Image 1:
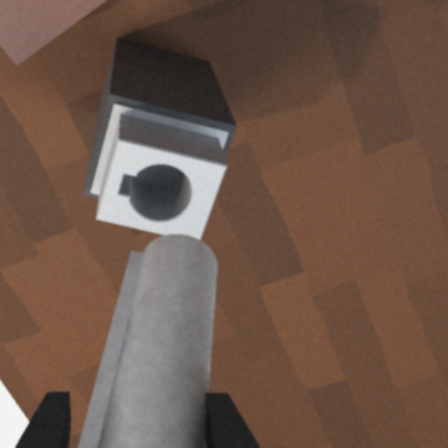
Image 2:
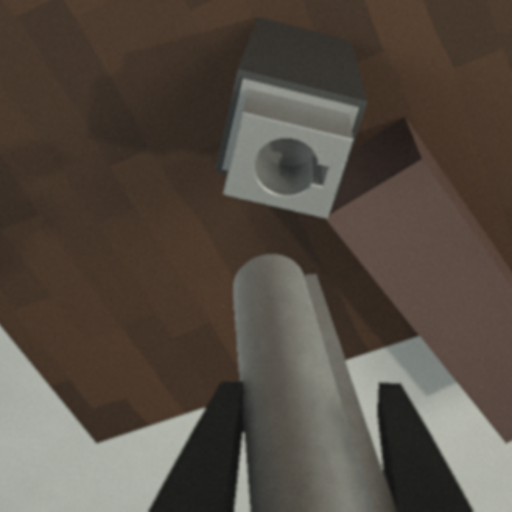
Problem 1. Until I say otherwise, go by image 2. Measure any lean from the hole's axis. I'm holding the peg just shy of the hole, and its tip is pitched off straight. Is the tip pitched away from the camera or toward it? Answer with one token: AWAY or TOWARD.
AWAY
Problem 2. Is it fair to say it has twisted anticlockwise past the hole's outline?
Yes
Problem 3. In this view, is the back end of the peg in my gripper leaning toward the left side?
No
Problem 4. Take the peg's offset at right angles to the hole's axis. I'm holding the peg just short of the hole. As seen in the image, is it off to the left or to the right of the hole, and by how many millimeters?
To the left, 1.3 mm
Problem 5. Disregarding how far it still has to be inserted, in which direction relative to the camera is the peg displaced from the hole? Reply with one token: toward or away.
away
